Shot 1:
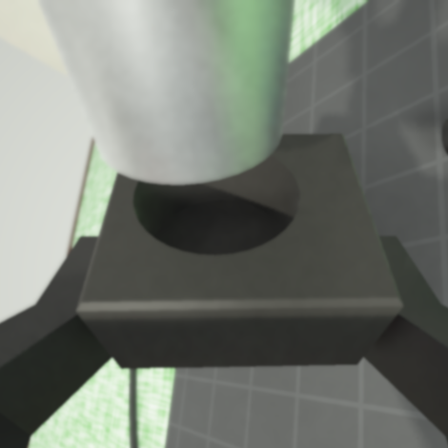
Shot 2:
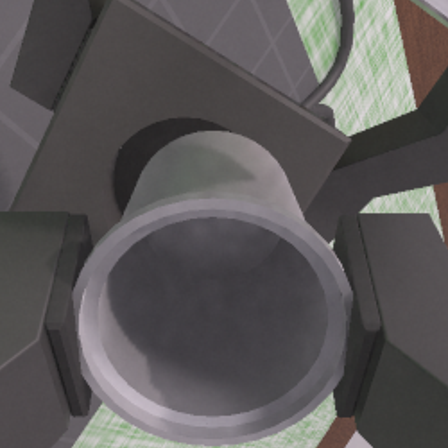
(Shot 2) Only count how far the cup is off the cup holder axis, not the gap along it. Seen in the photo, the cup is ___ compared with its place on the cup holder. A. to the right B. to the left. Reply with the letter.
A
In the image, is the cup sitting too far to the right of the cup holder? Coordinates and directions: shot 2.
Yes
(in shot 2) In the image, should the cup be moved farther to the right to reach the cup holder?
No
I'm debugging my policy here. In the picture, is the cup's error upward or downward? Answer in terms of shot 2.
Upward
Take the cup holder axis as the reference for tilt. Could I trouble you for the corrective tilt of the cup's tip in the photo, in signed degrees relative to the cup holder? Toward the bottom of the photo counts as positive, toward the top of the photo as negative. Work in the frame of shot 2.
+5°
